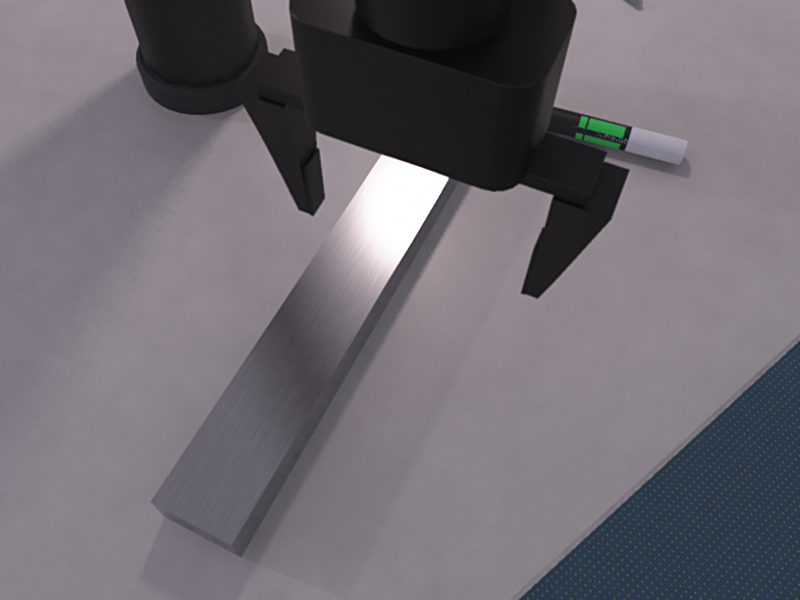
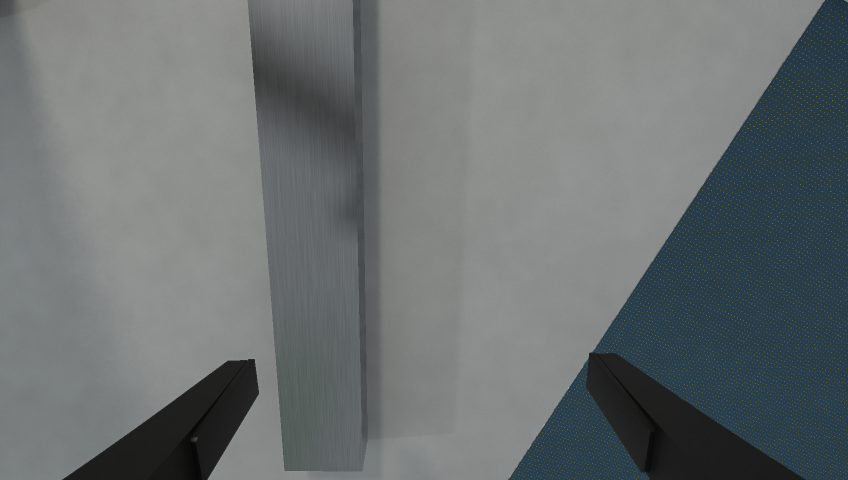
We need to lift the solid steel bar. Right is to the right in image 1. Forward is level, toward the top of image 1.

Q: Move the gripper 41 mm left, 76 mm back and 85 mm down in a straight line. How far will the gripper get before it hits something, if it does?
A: All the way
